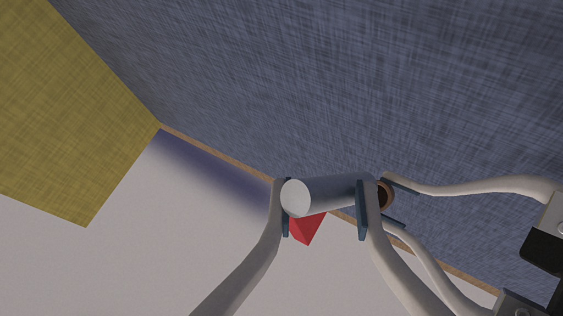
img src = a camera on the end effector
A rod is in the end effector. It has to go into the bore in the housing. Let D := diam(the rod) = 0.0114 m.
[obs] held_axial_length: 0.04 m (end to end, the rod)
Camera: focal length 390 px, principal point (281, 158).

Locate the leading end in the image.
(363, 186)
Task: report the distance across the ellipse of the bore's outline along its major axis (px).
25 px
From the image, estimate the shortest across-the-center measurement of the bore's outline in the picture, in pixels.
24 px
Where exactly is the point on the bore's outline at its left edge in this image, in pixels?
(362, 196)
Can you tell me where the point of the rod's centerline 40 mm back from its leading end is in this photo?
(295, 198)
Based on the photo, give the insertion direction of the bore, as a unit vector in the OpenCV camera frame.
[0.34, 0.04, 0.94]
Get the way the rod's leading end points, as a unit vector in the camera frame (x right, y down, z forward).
[0.66, -0.03, 0.75]
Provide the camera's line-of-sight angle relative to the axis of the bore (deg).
7 degrees
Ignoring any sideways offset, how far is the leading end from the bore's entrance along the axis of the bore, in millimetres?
Unclear when looking along the axis: probably 32 to 52 mm. A look from the side would help.
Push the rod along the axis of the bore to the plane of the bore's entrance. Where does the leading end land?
(376, 183)
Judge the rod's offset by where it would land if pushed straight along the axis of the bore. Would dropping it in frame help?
Yes
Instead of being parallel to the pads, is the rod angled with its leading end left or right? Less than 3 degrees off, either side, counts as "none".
Right
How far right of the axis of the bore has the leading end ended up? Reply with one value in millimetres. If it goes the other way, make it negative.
0.6
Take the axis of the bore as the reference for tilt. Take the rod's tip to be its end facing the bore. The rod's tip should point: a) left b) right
a
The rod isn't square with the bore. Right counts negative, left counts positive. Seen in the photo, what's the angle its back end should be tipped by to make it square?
-22°
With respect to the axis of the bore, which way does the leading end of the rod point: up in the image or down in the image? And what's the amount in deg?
Up, 4 degrees
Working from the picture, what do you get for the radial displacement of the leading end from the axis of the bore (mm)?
6.0 mm
